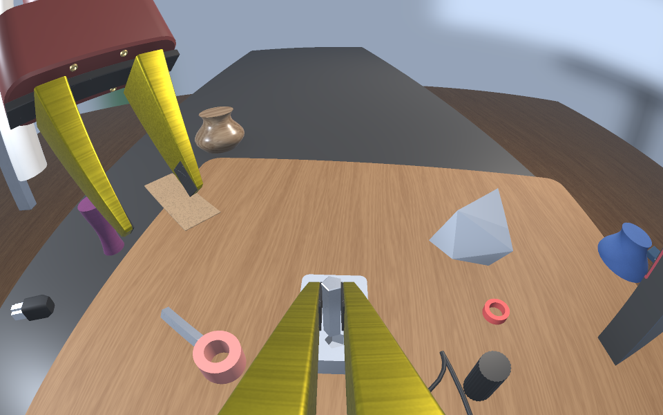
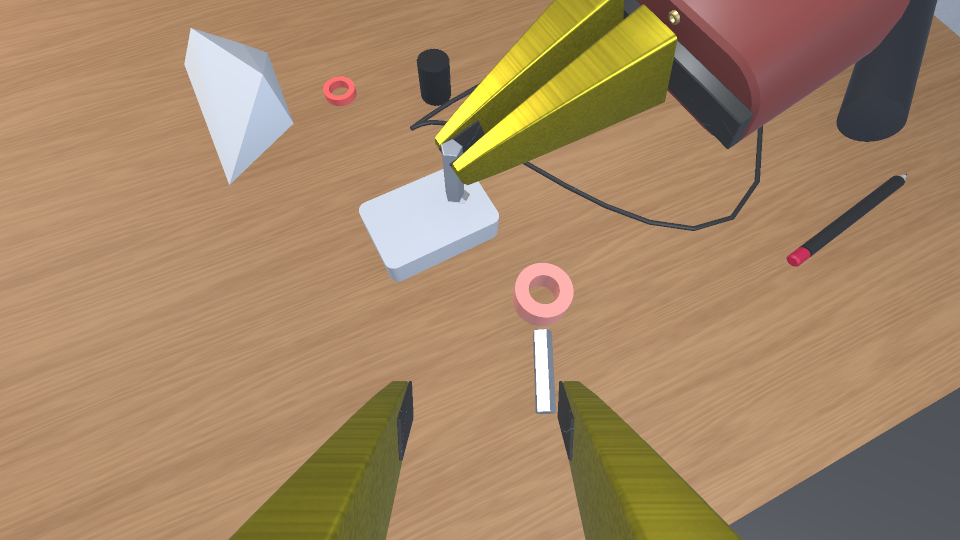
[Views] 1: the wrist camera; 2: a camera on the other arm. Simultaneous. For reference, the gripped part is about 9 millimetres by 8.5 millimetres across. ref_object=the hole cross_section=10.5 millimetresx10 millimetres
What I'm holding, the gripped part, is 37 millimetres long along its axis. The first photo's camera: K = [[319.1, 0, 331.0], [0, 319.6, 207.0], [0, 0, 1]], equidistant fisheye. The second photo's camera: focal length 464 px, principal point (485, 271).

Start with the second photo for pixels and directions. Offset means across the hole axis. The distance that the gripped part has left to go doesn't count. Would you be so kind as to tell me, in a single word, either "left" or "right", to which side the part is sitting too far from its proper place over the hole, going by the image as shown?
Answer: left
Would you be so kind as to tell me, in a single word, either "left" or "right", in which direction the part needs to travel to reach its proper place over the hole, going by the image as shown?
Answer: right
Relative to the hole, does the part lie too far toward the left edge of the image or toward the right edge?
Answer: It lies too far toward the left edge.
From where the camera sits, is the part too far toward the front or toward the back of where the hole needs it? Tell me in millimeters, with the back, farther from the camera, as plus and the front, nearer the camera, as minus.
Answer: -2.6 mm
